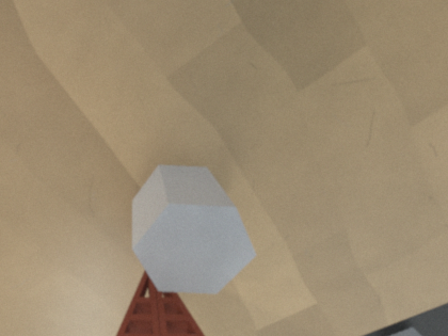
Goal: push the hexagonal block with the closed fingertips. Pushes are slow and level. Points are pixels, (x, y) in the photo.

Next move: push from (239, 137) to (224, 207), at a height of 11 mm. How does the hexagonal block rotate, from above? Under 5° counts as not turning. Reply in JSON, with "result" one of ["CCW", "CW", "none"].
{"result": "CW"}
